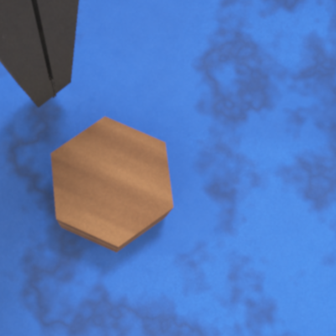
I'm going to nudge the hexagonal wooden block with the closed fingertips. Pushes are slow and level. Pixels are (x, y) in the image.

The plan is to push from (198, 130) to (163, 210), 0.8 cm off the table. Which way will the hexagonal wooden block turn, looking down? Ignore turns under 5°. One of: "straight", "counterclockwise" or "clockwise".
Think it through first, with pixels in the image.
In the image, it goes mostly down.
The center of mass is at (110, 186).
The push's line passes right of the center of mass.
Pushing down, right of the center of mass, turns it clockwise.
Answer: clockwise
